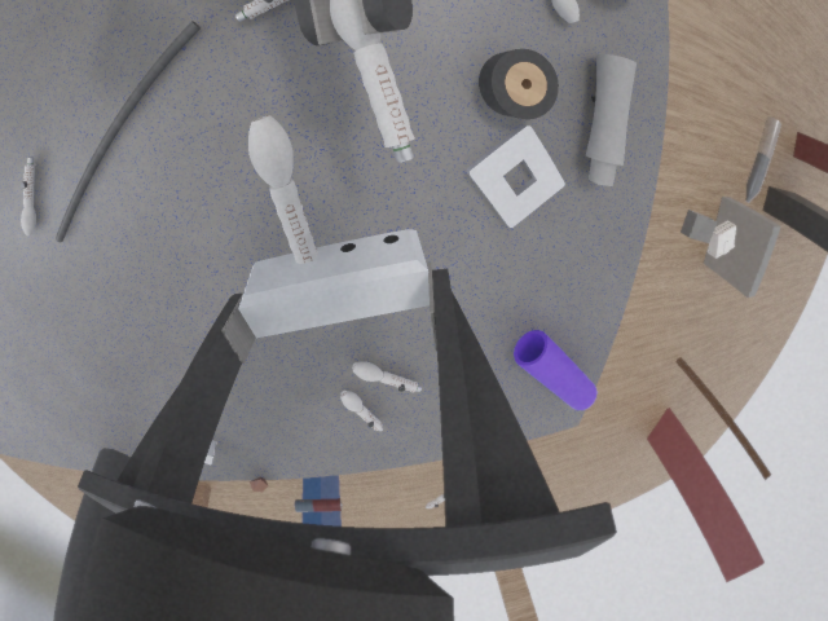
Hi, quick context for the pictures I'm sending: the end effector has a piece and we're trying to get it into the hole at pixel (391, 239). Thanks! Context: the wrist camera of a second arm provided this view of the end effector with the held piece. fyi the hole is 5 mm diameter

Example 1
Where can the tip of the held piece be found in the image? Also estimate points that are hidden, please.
(405, 160)
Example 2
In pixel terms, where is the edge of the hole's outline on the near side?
(391, 243)
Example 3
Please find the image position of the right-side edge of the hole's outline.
(399, 237)
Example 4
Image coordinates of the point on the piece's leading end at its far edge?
(405, 159)
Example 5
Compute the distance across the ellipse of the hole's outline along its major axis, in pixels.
16 px
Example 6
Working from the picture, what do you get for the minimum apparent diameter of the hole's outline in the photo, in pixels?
8 px
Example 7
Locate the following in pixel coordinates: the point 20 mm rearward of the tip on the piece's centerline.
(381, 86)
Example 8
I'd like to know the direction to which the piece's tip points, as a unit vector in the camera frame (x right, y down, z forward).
[0.29, 0.80, 0.53]
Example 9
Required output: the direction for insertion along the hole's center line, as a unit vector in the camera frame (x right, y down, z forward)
[0.12, 0.71, 0.70]
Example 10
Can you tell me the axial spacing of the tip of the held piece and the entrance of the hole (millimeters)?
27.6 mm
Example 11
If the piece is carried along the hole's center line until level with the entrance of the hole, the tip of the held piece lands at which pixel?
(417, 248)
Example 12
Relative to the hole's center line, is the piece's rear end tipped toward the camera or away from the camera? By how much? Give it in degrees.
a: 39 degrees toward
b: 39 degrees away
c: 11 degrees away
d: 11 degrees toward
c
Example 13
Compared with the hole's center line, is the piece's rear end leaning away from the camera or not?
yes
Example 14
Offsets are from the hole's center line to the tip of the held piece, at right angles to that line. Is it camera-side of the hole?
Yes.
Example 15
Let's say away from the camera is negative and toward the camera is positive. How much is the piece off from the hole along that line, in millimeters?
+7.3 mm
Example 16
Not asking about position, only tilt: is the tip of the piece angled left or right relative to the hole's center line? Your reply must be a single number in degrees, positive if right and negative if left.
9
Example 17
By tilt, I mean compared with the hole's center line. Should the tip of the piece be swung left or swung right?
It should be swung left.
